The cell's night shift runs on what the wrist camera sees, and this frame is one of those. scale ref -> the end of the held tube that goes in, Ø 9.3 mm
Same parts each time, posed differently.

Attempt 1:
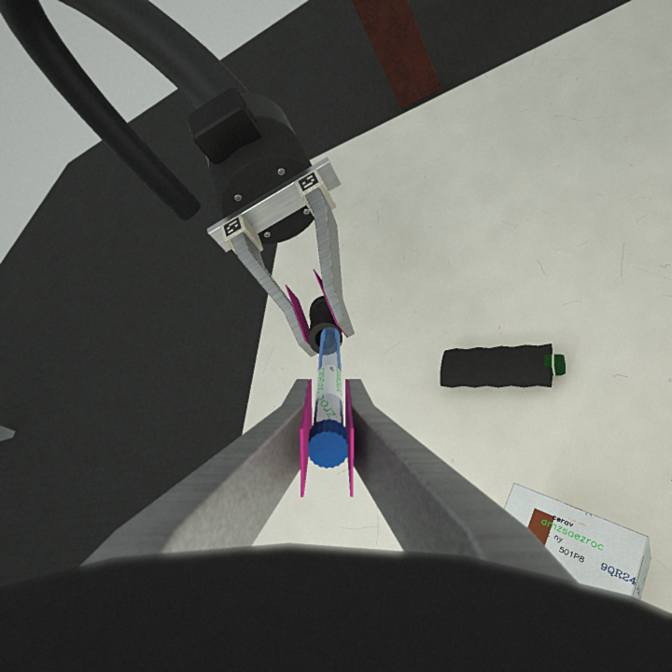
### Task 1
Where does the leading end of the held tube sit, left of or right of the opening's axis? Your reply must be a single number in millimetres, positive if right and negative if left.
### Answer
2.4
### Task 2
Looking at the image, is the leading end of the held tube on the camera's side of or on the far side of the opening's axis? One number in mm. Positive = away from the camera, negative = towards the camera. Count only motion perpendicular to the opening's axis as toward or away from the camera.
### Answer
-8.2
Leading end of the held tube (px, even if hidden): (330, 335)
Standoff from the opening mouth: 18.4 mm

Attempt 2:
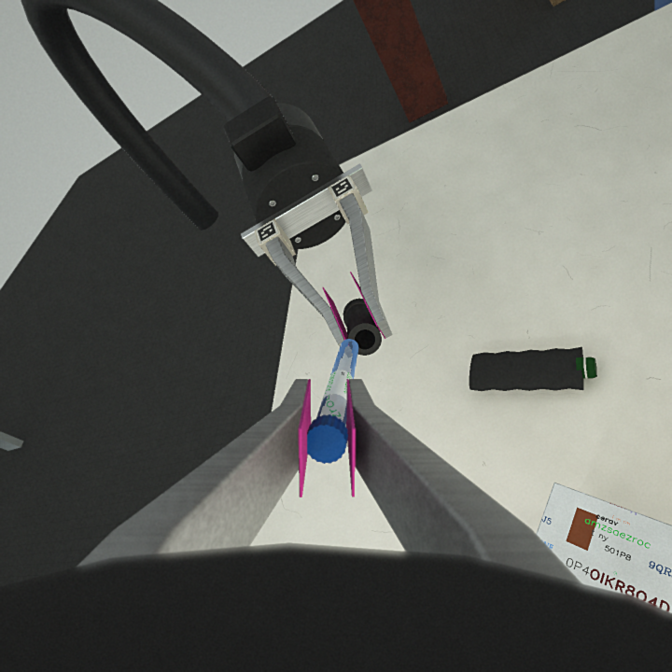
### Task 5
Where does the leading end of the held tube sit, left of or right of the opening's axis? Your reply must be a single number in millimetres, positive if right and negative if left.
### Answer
-8.6
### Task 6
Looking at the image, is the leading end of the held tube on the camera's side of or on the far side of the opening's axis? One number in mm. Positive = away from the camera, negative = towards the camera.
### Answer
-4.5
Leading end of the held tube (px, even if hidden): (349, 347)
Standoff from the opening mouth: 22.7 mm

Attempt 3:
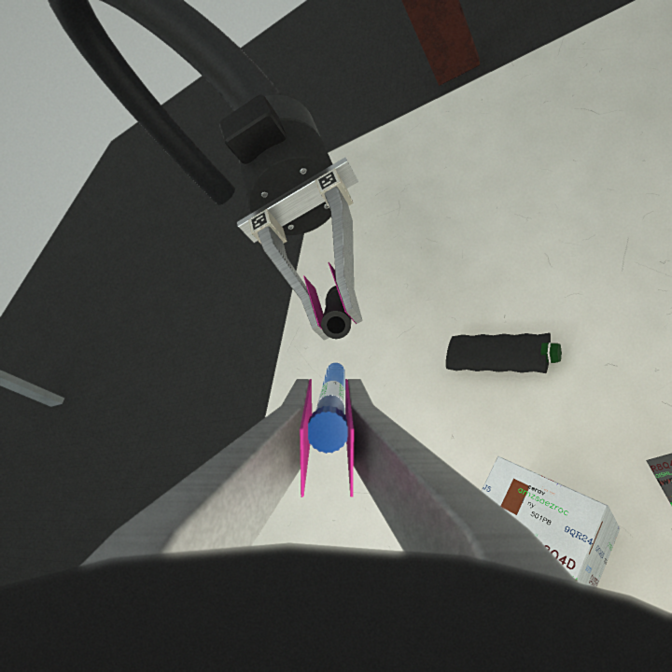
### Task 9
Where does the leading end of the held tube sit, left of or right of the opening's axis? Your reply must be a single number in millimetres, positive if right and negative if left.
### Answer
3.8
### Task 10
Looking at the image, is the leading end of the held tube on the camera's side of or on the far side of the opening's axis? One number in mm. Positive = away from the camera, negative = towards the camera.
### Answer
3.8
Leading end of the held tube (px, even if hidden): (335, 371)
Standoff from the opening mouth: 56.2 mm

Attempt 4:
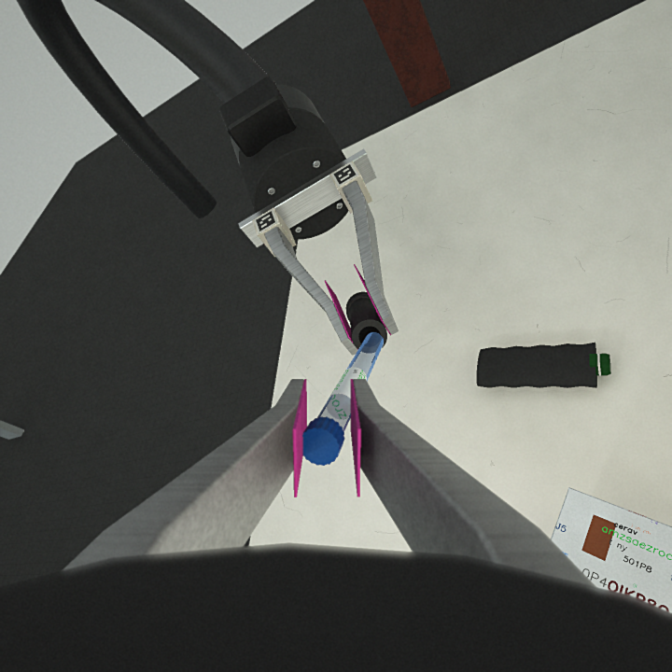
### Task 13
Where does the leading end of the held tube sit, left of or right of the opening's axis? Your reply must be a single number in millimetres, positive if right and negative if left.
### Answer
1.9
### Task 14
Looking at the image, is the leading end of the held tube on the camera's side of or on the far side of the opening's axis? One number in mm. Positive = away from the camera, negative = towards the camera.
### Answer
-1.3
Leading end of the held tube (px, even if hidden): (374, 340)
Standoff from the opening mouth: 11.8 mm
